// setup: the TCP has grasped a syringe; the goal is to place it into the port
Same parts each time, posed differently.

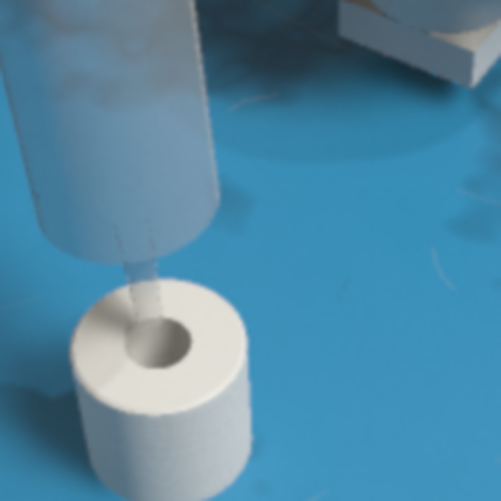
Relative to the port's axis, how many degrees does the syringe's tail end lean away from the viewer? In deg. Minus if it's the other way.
4.6
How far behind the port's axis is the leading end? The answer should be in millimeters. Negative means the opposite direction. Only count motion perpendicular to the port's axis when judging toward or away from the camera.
1
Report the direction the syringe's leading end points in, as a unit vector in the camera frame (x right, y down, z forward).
[0.06, 0.64, 0.76]
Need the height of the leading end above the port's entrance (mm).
3 mm

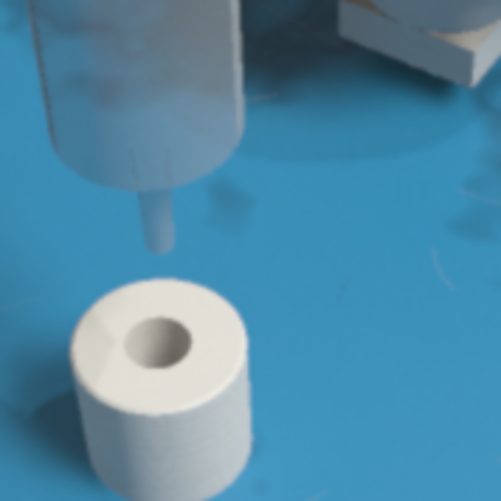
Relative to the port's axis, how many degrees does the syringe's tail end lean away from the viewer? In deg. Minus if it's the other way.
0.0
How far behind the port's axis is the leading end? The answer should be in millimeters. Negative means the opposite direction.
1
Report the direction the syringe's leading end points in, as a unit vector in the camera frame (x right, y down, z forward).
[0.01, 0.59, 0.81]
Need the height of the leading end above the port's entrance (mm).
15 mm

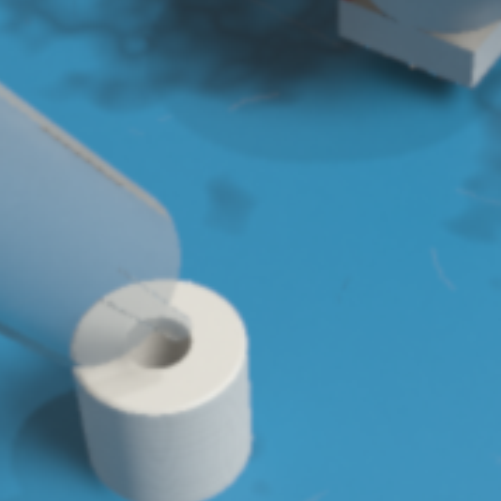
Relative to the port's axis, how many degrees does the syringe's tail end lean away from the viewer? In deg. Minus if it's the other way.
-17.6
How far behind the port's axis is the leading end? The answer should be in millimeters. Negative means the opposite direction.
-4
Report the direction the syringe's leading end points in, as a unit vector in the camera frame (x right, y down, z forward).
[0.42, 0.23, 0.88]
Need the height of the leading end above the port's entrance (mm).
7 mm

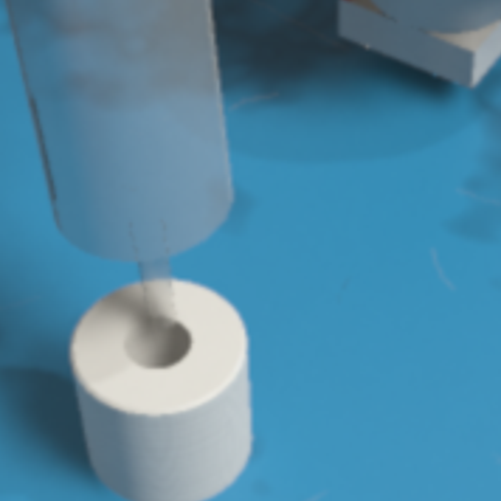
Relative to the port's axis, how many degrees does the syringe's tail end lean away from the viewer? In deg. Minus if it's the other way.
5.9
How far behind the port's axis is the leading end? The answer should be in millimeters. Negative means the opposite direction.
3
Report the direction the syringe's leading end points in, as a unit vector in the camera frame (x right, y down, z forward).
[0.06, 0.66, 0.75]
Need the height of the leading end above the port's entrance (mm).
1 mm

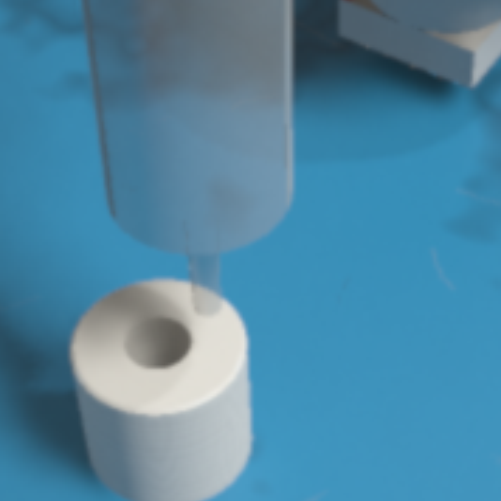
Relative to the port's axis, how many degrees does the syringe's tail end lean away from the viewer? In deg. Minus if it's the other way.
2.7
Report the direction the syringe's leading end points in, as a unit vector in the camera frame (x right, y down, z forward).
[0.00, 0.63, 0.78]
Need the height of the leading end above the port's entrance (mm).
5 mm

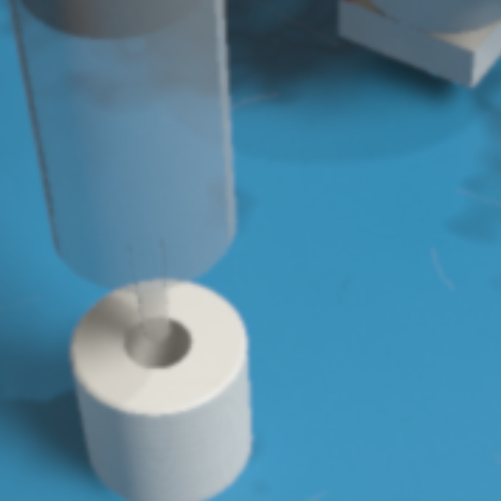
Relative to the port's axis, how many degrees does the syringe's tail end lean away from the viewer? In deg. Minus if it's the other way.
0.0
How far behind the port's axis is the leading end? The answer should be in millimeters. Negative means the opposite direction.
0
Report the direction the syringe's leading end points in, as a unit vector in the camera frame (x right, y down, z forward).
[0.01, 0.59, 0.81]
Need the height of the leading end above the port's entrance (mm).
2 mm

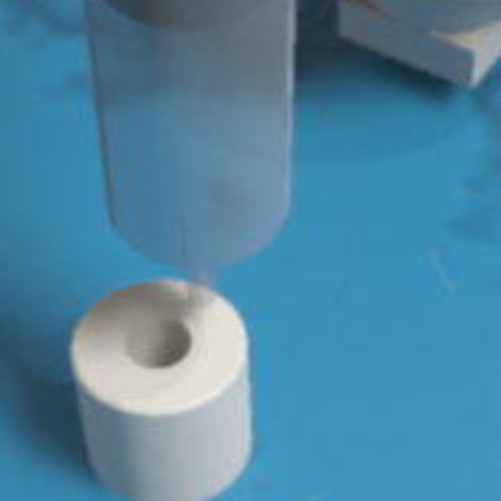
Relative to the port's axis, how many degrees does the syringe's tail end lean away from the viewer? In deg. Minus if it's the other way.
-4.1
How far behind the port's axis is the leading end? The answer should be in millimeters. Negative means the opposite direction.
3
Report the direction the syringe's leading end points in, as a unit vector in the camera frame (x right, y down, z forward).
[-0.02, 0.53, 0.85]
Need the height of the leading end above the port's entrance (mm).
3 mm
